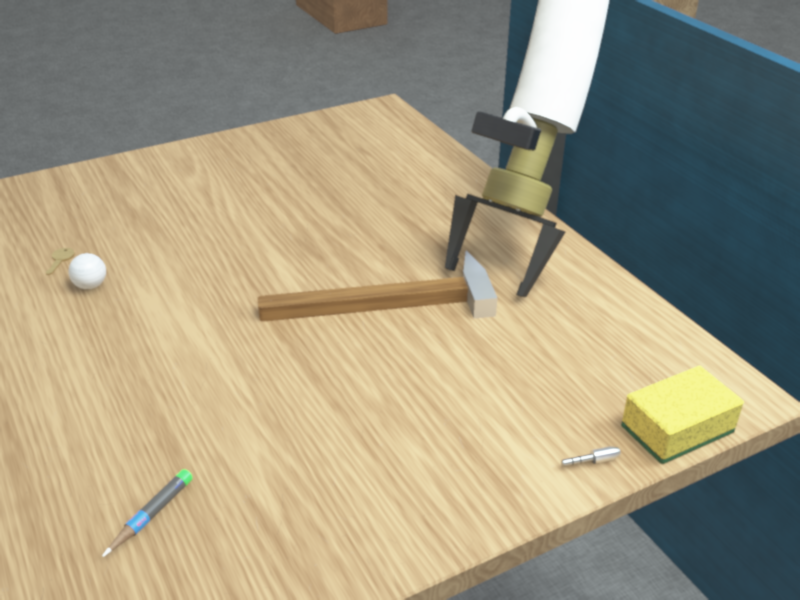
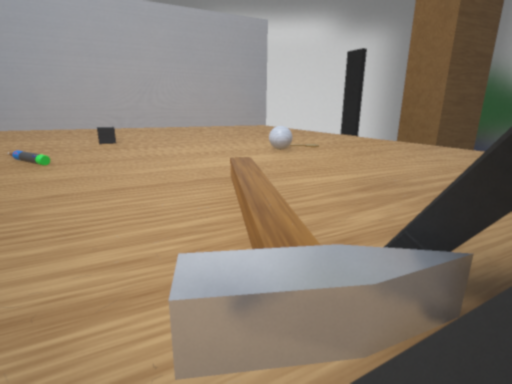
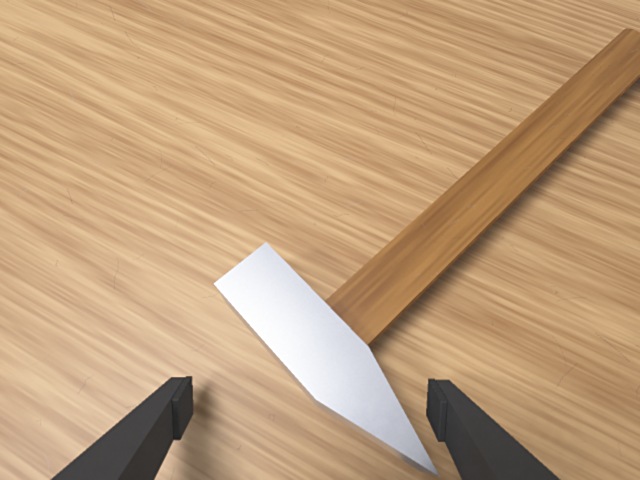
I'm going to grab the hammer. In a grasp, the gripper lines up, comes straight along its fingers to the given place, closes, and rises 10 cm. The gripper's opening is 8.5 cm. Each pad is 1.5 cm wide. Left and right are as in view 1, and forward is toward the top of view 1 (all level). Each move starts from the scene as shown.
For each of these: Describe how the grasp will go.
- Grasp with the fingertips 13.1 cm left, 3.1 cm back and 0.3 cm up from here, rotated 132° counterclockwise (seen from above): It swings in the fingers, since they grip too far from its center of mass.
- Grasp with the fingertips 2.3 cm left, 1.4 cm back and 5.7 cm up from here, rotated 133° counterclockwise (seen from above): The fingers miss it, and close on air.
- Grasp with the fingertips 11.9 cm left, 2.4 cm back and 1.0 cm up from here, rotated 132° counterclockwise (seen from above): It swings in the fingers, since they grip too far from its center of mass.
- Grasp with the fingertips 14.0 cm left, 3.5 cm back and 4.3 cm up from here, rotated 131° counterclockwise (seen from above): The fingers miss it, and close on air.
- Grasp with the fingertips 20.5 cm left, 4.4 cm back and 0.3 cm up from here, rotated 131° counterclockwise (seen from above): It swings in the fingers, since they grip too far from its center of mass.
